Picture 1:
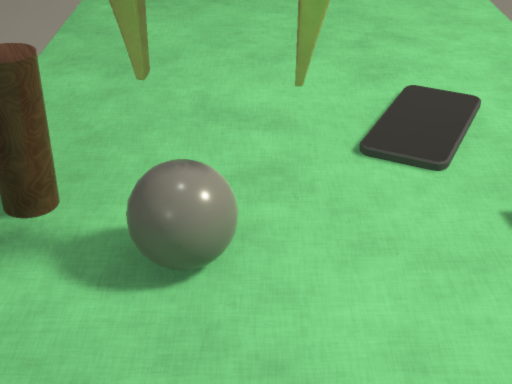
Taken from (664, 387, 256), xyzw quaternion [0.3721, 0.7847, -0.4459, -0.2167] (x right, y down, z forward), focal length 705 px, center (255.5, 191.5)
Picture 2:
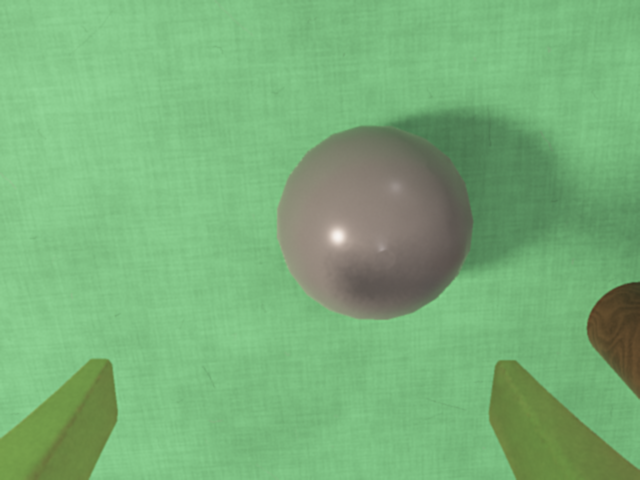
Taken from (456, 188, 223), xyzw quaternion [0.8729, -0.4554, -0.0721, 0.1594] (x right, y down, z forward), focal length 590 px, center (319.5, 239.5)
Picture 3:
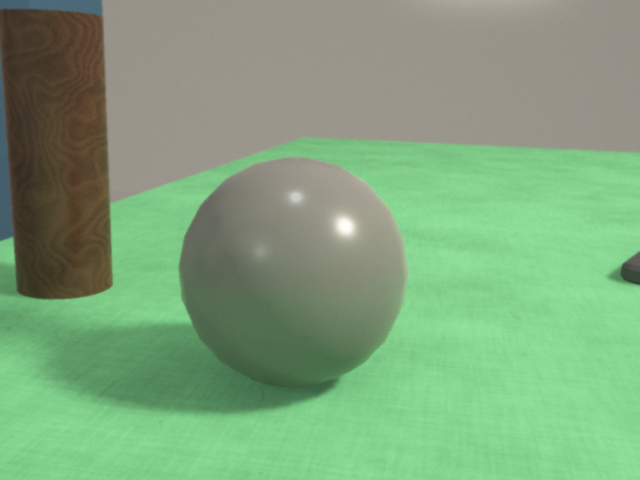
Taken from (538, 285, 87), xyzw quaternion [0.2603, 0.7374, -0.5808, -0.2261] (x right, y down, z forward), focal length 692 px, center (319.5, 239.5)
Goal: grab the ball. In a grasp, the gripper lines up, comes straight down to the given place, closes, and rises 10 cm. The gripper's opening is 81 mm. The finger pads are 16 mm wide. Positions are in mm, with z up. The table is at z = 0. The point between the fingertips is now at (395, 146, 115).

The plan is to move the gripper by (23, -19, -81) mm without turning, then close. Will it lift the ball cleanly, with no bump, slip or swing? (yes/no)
yes

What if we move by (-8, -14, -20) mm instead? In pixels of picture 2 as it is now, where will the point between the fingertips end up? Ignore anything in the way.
(334, 391)

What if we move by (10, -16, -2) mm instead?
(391, 387)

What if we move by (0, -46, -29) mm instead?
(440, 408)

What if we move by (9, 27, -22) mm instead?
(231, 252)
